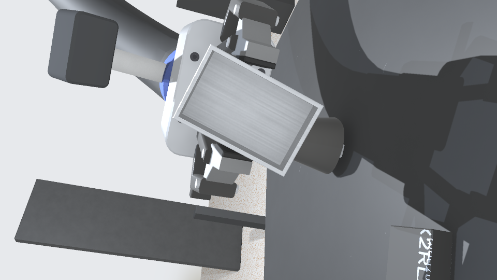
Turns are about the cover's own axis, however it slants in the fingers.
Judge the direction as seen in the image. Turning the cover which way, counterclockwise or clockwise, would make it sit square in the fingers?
counterclockwise
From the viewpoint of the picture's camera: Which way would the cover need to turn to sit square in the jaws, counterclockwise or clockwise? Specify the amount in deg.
counterclockwise, 15°
